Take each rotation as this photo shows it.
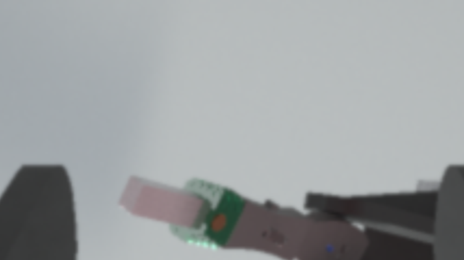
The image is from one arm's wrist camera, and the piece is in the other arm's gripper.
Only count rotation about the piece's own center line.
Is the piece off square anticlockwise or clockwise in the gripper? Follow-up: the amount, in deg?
19° clockwise
